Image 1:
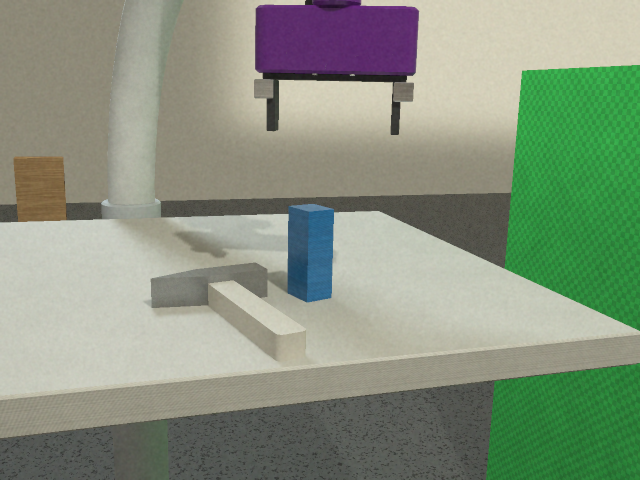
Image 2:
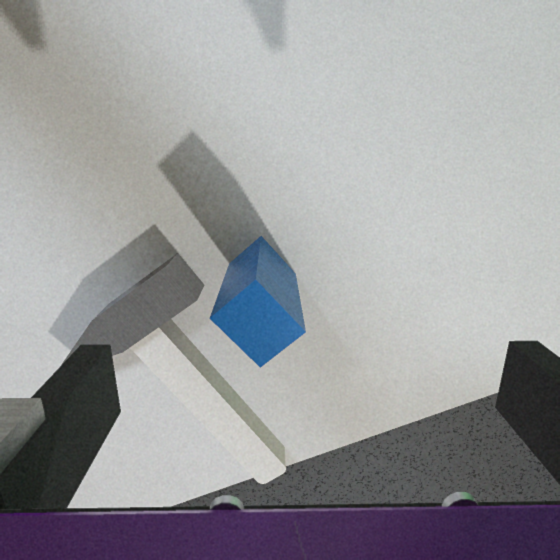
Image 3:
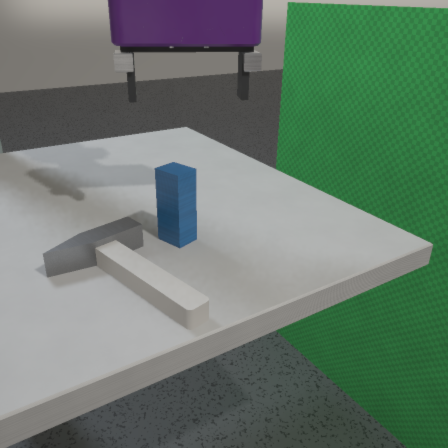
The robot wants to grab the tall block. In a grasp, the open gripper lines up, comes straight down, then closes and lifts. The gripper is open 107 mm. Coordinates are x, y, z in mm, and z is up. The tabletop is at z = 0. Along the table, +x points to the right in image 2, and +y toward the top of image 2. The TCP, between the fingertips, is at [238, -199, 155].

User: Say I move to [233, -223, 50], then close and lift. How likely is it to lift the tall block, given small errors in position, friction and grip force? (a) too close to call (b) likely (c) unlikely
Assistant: a
